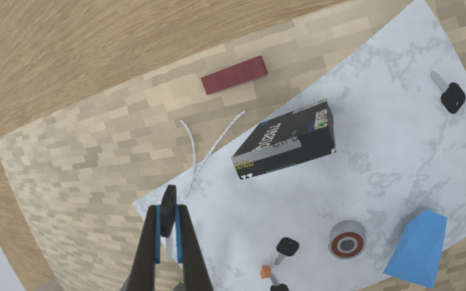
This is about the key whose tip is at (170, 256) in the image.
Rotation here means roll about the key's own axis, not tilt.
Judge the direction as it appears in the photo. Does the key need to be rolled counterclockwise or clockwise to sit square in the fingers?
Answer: Counterclockwise
